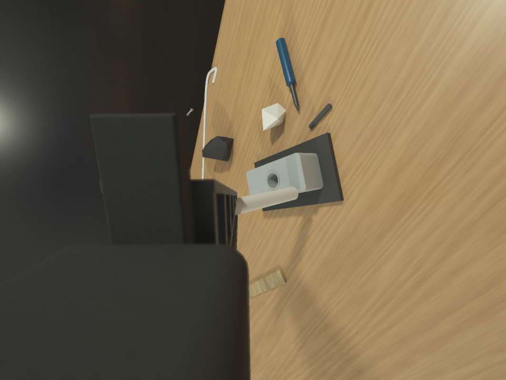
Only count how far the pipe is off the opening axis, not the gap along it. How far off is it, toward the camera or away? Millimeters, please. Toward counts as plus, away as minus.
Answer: +28.1 mm

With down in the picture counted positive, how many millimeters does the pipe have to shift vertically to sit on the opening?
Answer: -14.4 mm

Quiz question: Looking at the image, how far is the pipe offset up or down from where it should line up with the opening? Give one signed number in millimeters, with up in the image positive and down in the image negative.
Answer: -14.4 mm

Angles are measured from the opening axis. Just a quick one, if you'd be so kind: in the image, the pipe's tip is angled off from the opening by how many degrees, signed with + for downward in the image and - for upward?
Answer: -2.9°
